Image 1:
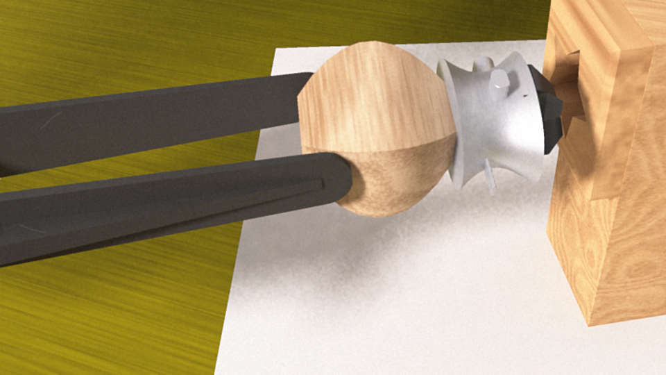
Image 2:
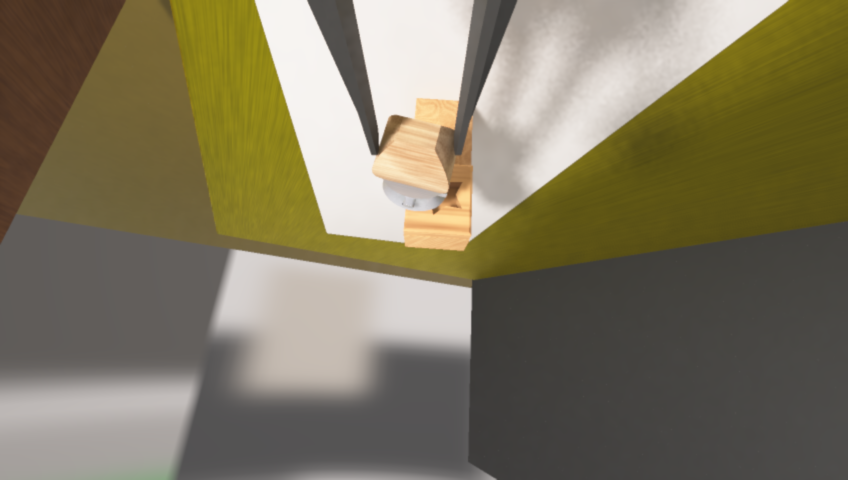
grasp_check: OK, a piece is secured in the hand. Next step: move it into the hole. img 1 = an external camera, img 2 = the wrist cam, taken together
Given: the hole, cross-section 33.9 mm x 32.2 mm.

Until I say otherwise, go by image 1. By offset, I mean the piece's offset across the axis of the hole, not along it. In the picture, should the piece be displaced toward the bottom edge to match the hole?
No
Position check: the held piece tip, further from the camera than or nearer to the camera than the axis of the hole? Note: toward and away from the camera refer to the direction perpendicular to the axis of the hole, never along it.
nearer
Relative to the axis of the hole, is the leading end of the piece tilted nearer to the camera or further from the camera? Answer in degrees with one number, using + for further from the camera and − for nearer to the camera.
-1
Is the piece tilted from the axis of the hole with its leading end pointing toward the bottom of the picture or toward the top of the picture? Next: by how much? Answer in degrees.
down, 3 deg
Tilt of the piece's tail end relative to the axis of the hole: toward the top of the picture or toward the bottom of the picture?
up
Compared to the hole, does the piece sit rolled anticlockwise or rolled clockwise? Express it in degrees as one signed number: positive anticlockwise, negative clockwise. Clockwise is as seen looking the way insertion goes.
-10
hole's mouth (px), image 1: (566, 85)
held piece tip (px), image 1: (555, 113)
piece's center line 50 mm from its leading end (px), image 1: (378, 128)
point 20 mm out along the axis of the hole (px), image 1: (501, 95)
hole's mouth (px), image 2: (442, 193)
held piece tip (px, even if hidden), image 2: (413, 194)
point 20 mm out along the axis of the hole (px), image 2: (444, 180)
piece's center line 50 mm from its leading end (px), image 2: (416, 156)
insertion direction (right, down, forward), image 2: [-0.01, 0.31, 0.95]
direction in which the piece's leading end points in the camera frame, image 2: [-0.06, 0.28, 0.96]
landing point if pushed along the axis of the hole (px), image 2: (413, 200)
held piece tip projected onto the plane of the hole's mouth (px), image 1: (592, 107)
